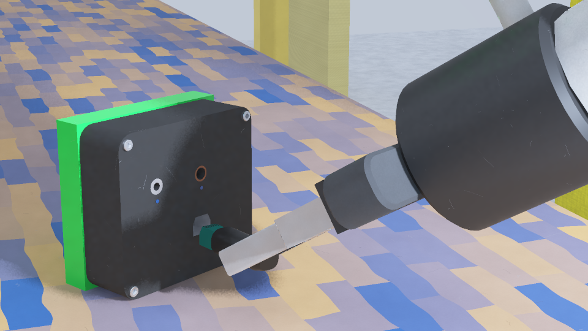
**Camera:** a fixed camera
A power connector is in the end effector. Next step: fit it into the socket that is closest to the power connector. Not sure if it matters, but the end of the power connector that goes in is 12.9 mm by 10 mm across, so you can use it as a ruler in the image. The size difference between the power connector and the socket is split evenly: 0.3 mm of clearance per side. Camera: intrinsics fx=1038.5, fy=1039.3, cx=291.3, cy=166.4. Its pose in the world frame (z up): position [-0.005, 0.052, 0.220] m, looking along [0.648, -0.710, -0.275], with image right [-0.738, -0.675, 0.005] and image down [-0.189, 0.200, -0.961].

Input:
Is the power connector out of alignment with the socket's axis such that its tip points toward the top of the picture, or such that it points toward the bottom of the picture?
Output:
up

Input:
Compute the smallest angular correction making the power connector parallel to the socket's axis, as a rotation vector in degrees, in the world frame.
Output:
[0, 0, 9]

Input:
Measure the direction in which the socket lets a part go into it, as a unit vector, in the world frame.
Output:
[1.00, 0.03, 0.00]

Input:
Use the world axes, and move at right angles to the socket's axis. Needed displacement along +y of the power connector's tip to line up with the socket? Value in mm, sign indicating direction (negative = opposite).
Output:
-2.8

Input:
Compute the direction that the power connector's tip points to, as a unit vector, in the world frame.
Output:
[0.99, -0.12, 0.00]

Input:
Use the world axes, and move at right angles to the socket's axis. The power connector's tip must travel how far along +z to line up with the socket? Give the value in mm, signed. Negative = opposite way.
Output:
2.7

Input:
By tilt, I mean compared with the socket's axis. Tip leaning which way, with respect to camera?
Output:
Away from the camera.

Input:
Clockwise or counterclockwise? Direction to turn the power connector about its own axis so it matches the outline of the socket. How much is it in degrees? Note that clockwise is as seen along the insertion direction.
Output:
2° counterclockwise

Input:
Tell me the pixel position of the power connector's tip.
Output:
(208, 233)

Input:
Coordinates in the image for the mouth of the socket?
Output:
(201, 224)

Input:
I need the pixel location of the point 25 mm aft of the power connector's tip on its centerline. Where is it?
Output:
(236, 245)

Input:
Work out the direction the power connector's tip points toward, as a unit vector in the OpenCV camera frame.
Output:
[-0.65, -0.21, 0.73]

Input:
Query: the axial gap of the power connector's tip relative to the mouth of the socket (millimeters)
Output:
8.1

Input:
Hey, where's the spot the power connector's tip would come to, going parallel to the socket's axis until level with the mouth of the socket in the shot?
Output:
(198, 230)

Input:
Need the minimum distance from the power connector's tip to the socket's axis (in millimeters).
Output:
3.9
